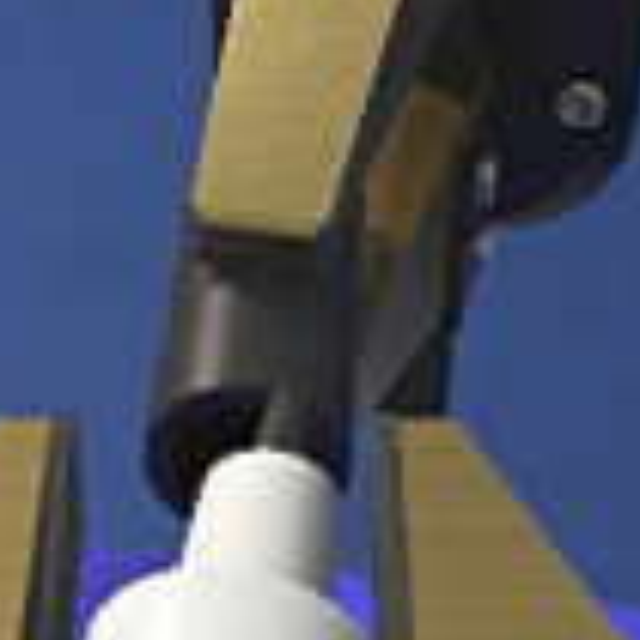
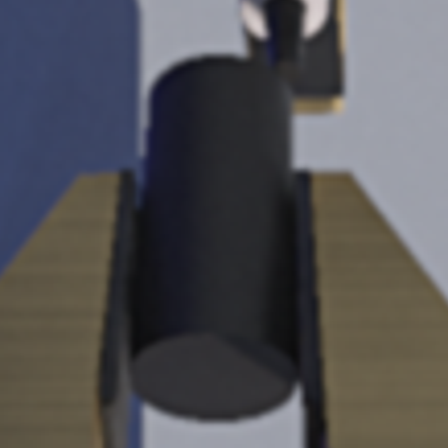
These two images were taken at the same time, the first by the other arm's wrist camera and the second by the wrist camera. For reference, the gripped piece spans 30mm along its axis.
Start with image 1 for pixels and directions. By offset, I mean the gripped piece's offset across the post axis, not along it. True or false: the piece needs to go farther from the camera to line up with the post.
False

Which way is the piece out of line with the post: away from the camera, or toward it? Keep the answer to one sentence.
It is out of line away from the camera.

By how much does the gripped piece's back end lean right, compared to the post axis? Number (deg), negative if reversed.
-4

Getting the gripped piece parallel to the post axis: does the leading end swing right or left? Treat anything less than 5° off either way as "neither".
neither

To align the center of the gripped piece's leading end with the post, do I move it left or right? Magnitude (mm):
right, 2 mm

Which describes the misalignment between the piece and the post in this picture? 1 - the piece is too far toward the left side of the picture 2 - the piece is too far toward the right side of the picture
1
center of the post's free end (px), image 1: (291, 405)
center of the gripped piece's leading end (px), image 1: (246, 466)
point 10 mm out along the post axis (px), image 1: (310, 309)
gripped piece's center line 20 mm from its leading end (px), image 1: (267, 286)
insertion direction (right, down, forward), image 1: [-0.16, 0.61, -0.78]
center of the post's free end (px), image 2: (286, 72)
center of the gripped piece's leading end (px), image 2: (219, 101)
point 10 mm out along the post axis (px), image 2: (289, 149)
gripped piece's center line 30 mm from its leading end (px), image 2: (213, 375)
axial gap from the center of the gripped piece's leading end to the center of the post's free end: 1 mm
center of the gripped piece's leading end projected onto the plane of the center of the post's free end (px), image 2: (219, 97)
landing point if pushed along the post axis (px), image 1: (244, 472)

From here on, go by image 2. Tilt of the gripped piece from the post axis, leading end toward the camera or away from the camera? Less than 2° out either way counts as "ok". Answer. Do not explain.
toward

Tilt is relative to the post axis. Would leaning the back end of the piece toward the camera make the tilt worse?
No
